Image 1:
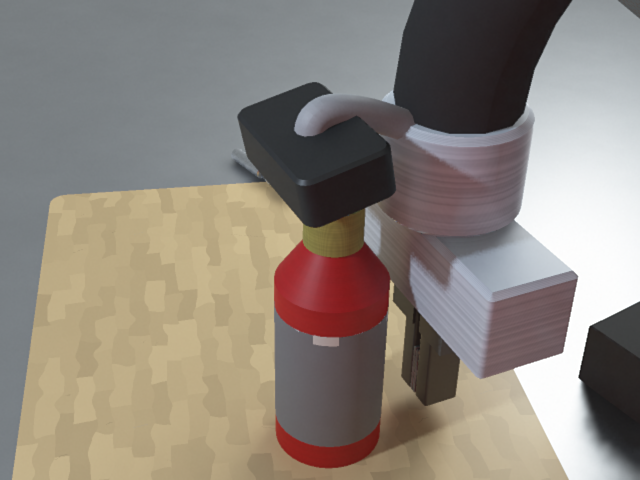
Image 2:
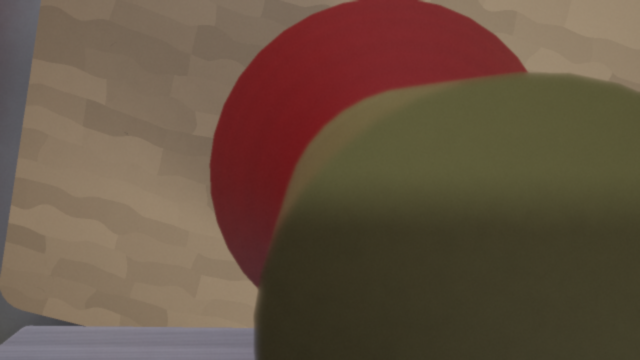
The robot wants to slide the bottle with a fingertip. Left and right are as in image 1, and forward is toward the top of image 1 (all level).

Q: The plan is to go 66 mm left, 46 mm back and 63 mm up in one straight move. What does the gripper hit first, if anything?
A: The bottle
